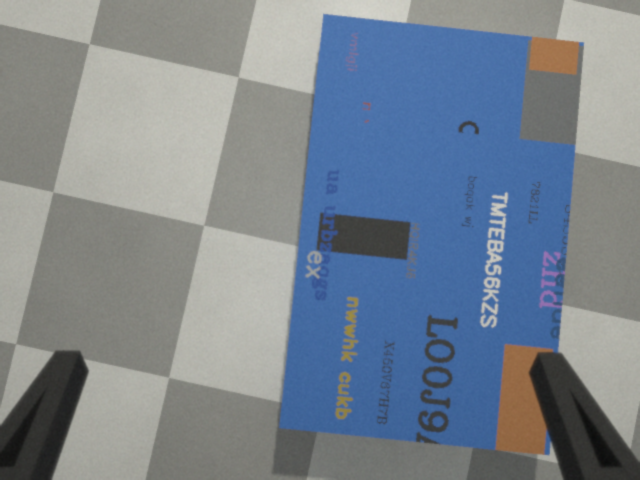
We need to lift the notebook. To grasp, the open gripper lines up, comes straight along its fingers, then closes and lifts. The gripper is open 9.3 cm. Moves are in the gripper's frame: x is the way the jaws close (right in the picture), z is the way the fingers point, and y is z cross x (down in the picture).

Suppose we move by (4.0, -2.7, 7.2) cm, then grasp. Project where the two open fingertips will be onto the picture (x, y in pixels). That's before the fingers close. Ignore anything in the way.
(287, 78) and (628, 82)

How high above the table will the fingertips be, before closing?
4.1 cm

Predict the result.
The fingers miss it, and close on air.

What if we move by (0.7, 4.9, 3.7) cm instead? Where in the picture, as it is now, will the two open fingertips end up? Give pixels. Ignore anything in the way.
(184, 354) and (478, 355)

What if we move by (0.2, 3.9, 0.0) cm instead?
(132, 452) and (497, 453)
